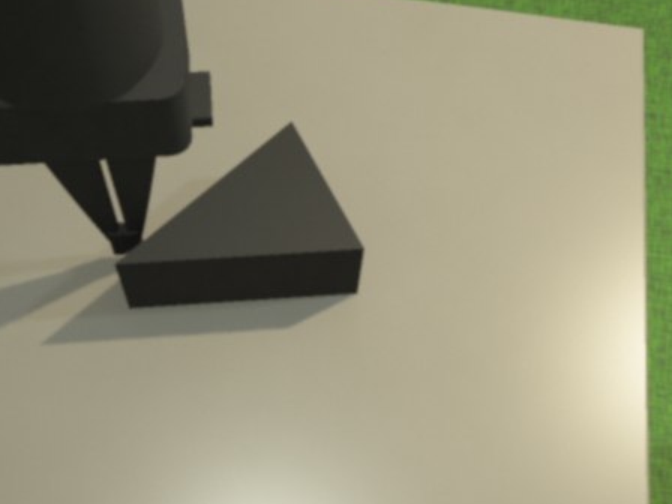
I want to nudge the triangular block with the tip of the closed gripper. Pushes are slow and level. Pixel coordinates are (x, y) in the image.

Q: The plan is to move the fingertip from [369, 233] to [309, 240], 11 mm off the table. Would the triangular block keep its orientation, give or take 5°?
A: Yes.
